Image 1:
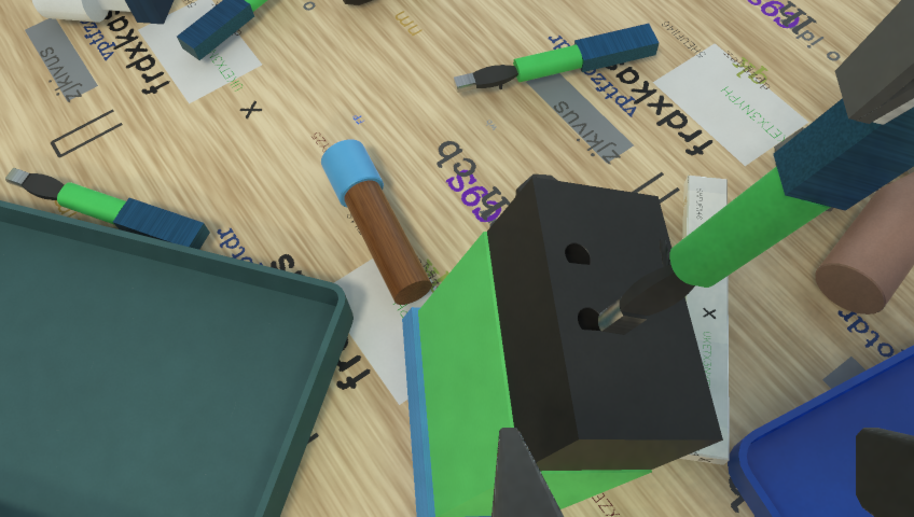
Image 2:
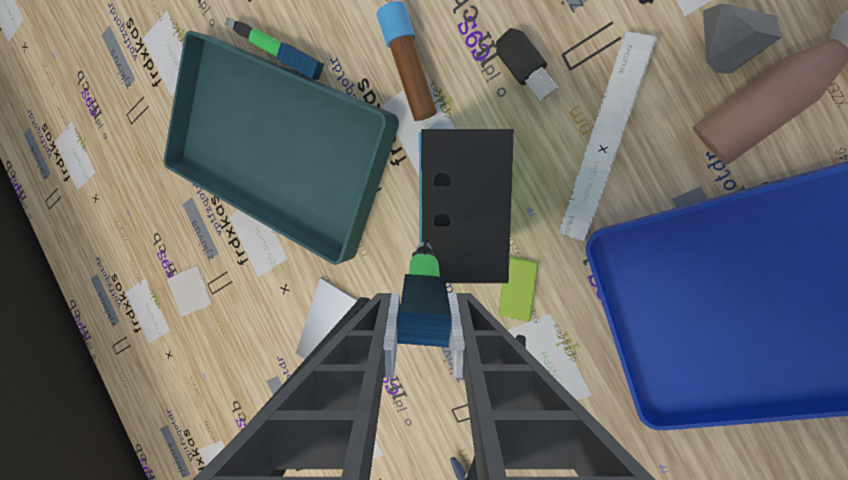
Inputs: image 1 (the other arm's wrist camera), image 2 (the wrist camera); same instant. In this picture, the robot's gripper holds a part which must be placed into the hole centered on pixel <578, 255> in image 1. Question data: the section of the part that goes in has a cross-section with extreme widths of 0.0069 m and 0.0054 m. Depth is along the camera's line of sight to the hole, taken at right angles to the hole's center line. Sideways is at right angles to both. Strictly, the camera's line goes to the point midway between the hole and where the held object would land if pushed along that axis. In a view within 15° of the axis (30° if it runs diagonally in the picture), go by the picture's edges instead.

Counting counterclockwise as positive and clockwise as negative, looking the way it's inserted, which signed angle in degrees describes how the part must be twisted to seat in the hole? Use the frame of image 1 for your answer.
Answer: 5°

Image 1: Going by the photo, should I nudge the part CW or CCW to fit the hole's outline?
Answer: Nudge it 5° CCW.

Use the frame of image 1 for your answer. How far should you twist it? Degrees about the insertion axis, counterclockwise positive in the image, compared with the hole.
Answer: +5

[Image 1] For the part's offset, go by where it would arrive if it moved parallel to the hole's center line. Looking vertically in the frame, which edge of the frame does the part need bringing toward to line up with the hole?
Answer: The top edge

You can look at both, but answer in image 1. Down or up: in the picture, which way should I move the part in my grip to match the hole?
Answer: up

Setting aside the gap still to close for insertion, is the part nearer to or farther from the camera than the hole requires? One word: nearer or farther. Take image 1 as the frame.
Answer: nearer
